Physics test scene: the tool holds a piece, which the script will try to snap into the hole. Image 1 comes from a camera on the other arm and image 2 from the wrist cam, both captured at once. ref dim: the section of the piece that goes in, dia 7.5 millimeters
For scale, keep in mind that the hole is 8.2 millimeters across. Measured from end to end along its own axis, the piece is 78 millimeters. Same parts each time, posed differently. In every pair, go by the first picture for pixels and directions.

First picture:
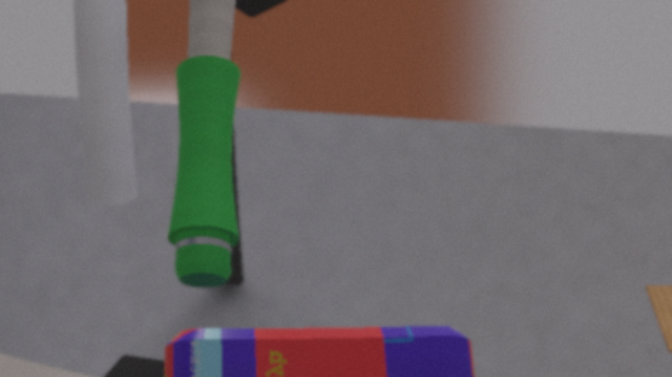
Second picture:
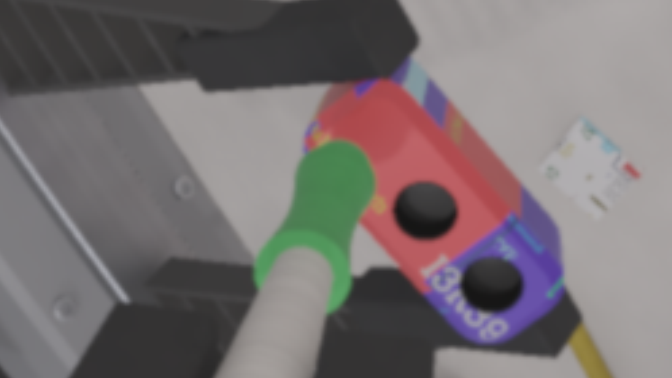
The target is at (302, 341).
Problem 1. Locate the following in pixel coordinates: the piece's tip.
(202, 280)

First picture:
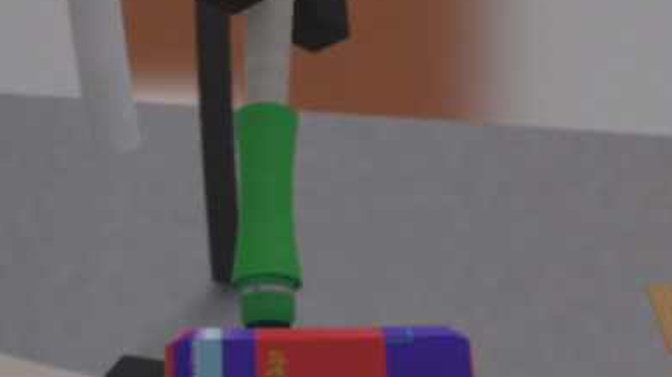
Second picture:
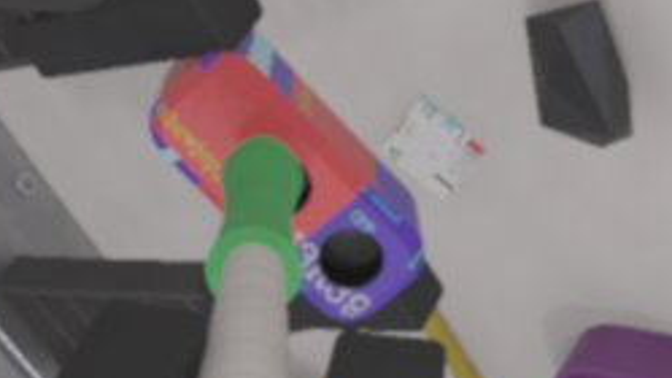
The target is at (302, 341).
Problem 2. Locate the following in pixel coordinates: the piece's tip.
(268, 326)
